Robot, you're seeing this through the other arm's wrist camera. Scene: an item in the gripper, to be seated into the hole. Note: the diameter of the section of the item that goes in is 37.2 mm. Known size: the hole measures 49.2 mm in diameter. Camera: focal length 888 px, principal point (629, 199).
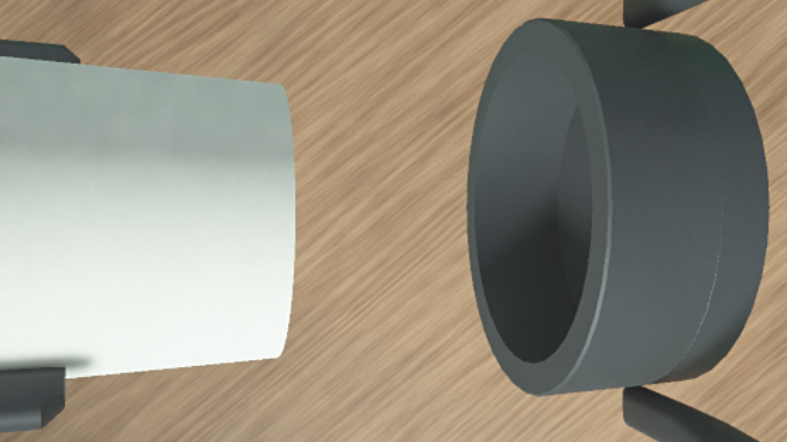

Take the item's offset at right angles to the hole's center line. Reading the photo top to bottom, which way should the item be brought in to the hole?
Toward the top
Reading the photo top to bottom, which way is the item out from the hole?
Toward the bottom
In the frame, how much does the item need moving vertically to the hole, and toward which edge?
2 mm, toward the top edge
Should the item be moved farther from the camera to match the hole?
Yes
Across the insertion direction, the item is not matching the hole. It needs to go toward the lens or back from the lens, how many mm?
Back from the lens, 2 mm.
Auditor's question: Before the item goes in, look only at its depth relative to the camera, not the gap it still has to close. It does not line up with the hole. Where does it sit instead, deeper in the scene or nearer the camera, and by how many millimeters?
Nearer the camera, 2 mm
